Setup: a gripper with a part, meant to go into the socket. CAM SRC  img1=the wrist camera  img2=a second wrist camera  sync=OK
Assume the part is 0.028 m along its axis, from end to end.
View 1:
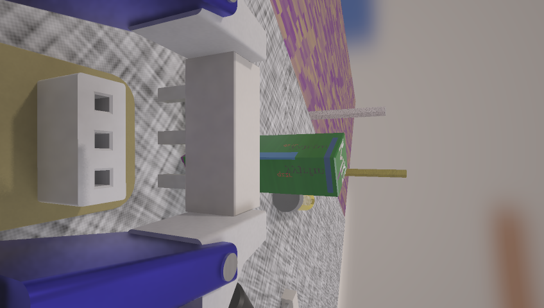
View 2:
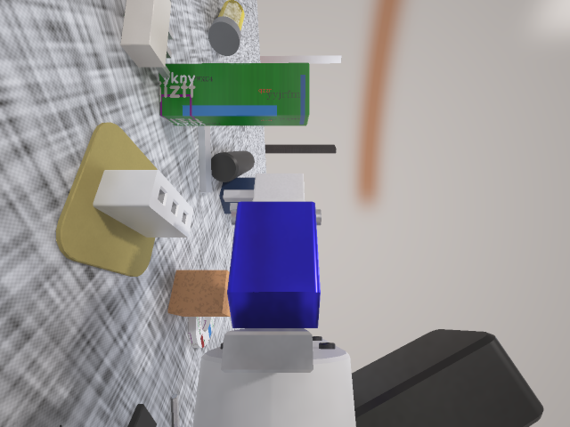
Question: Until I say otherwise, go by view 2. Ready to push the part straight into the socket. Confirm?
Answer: Yes. It's lined up and straight, so push it straight in.
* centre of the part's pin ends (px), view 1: [162, 138]
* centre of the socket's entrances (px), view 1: [103, 140]
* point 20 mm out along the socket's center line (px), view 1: [149, 139]
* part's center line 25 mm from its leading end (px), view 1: [239, 135]
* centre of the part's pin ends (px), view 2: [230, 207]
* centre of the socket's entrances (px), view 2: [175, 208]
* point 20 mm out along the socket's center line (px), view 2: [219, 208]
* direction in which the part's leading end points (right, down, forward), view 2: [-1.00, 0.00, 0.00]
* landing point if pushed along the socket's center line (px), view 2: [175, 207]
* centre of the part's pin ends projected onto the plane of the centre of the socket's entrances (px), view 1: [103, 140]
